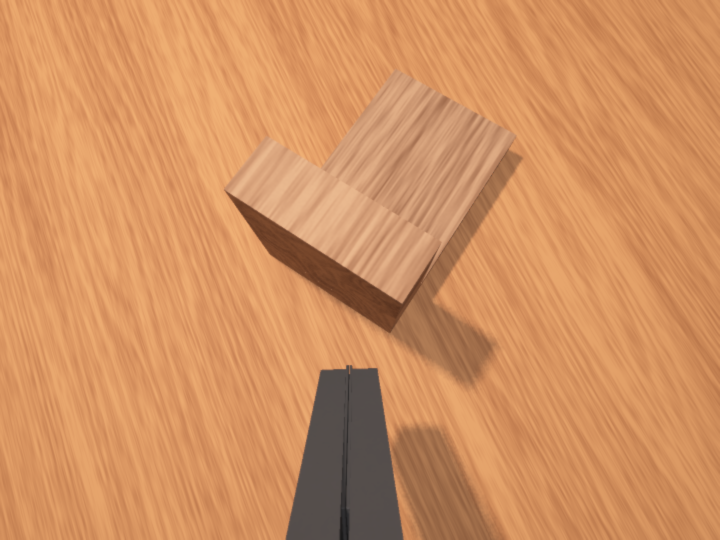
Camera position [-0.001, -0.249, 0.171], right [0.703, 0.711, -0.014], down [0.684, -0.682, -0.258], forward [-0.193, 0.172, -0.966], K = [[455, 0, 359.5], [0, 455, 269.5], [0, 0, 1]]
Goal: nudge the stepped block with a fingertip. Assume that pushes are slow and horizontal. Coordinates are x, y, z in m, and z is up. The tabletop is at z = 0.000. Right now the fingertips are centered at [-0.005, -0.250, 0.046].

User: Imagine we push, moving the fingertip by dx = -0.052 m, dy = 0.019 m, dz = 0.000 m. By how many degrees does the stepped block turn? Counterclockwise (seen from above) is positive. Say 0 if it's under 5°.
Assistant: -14

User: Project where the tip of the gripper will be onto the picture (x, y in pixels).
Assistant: [273, 211]

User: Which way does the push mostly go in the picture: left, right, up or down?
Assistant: up

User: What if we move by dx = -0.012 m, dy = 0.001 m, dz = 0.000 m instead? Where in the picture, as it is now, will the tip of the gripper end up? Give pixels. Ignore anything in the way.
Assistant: [321, 347]

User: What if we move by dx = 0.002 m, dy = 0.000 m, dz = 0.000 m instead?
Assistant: [356, 391]

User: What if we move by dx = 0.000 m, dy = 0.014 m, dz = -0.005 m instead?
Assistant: [386, 348]
